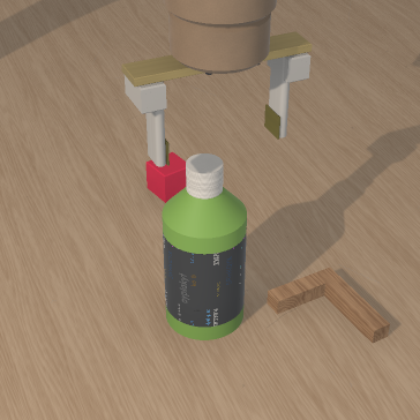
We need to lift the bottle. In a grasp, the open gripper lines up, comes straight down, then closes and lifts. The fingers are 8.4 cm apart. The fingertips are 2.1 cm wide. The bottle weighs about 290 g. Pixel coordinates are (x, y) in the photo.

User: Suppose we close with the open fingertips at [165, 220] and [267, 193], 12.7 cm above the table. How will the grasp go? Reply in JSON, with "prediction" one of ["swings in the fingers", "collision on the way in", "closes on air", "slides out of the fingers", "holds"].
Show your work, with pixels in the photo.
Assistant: Way in: clear.
The fingers overlap it by 2.4 cm from their tips.
They meet a corner or a slope.
That's too steep for friction to hold.
Answer: {"prediction": "slides out of the fingers"}
